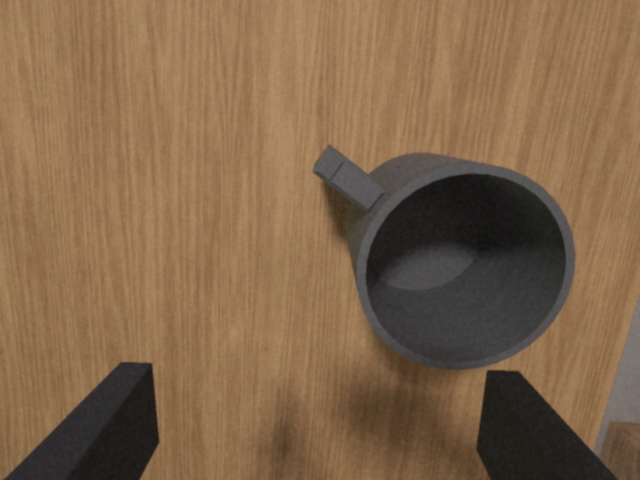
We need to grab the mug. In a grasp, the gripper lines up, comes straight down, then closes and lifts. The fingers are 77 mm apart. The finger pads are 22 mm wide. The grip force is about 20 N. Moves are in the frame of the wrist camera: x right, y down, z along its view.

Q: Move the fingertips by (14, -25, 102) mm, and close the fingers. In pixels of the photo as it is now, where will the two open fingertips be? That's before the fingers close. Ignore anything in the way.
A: (267, 269) and (427, 272)

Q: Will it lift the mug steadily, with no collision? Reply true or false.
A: true
